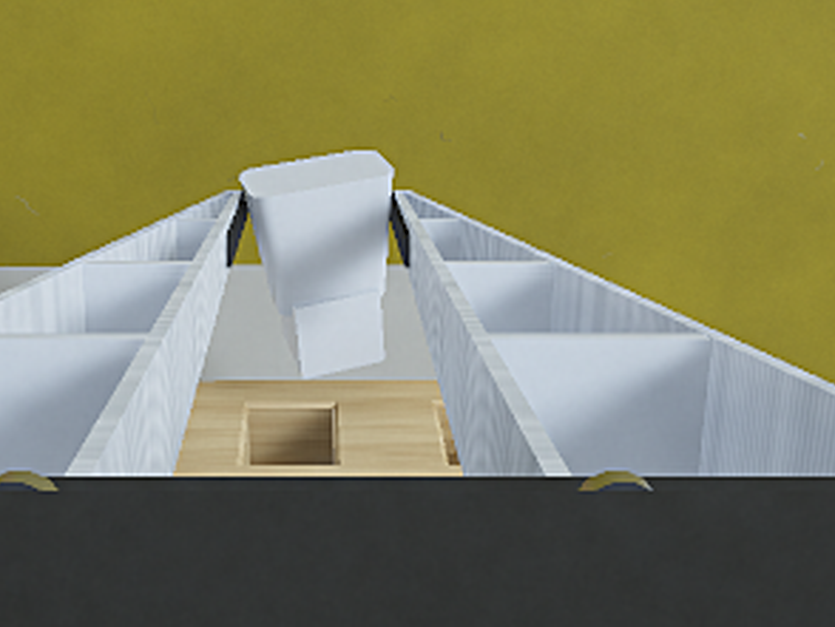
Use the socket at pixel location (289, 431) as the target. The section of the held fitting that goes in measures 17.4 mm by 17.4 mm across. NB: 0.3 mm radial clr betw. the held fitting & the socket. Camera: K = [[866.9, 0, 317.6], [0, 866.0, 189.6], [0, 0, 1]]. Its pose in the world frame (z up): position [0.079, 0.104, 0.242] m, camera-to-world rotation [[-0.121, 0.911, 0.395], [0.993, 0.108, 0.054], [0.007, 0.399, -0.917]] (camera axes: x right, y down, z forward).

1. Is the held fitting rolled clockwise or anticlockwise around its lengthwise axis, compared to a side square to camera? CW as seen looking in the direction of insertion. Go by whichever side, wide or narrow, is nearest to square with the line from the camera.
Anticlockwise
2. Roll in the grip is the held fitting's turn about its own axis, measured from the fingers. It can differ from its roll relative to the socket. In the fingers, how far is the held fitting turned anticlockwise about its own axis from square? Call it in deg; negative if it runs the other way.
15
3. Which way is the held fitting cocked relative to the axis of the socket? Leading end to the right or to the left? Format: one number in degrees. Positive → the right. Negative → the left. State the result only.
5
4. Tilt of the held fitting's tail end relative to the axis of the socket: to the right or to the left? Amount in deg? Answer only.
5° left
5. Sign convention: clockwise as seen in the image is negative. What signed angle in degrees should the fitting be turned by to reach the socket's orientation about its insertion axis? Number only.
-15
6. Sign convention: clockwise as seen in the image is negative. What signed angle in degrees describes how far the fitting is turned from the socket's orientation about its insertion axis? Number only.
15
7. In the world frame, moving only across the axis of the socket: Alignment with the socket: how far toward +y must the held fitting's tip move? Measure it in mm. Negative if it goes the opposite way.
-8.9
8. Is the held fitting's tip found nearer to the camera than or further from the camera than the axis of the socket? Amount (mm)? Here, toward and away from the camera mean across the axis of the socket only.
11.9 mm further
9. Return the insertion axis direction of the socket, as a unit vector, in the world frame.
[0.99, 0.12, 0.00]
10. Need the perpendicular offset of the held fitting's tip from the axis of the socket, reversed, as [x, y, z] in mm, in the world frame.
[1.1, -8.9, 12.0]
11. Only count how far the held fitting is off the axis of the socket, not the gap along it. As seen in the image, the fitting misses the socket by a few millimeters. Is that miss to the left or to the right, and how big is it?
To the right, 9.0 mm
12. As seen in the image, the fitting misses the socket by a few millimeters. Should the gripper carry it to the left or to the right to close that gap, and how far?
To the left, 9.0 mm
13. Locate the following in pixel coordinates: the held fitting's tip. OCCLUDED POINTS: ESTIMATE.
(332, 349)
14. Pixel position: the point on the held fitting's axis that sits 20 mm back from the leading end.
(324, 265)
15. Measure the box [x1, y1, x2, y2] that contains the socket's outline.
[242, 404, 335, 462]
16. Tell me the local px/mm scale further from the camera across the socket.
3.2
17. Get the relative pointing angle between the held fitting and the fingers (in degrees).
80
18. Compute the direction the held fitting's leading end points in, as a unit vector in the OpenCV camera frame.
[0.09, 0.92, 0.38]
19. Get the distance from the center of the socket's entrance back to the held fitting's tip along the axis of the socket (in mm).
11.9
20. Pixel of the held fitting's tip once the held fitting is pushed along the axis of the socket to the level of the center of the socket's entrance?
(332, 395)
